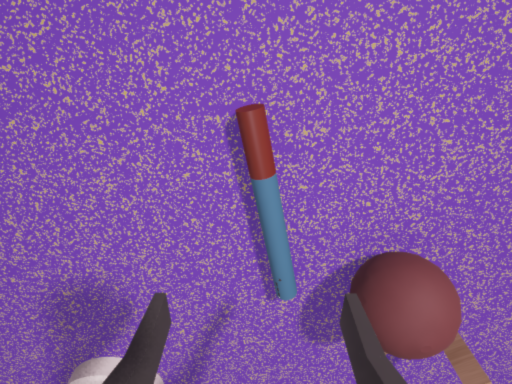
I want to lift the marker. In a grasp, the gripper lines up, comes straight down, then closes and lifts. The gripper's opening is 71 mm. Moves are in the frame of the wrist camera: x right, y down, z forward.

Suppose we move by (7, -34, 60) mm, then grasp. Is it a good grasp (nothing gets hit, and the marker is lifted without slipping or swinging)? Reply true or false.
false

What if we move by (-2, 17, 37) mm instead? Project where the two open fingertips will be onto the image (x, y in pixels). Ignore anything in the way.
(185, 314) and (319, 315)

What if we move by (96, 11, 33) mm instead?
(371, 304) and (508, 305)

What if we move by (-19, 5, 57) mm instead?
(164, 279) and (282, 280)

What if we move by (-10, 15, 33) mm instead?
(167, 312) and (304, 312)

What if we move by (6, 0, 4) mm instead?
(185, 304) and (353, 305)

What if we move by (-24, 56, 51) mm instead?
(153, 370) and (275, 370)

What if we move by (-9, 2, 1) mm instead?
(147, 312) and (318, 313)

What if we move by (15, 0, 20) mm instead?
(212, 292) and (361, 292)
